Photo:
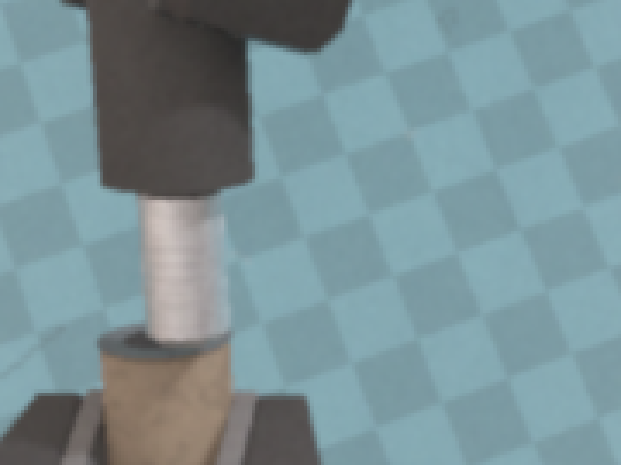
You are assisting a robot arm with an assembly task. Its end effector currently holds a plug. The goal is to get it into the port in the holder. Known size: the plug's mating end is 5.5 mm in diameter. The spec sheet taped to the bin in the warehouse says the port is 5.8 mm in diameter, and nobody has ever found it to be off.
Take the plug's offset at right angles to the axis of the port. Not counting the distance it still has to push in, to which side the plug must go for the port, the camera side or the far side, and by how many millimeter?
To the far side, 5 mm.
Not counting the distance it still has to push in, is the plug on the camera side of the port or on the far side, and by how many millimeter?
On the camera side, 5 mm.
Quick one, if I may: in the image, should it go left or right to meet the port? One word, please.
left
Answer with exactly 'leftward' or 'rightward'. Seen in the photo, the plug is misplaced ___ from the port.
rightward
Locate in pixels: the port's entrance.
(165, 338)
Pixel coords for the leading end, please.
(189, 340)
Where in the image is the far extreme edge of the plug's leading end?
(188, 332)
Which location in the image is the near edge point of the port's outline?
(165, 350)
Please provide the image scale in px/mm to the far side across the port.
4.0
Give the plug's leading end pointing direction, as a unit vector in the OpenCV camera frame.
[0.00, 0.96, 0.28]
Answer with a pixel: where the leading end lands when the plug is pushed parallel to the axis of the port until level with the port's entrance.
(190, 357)
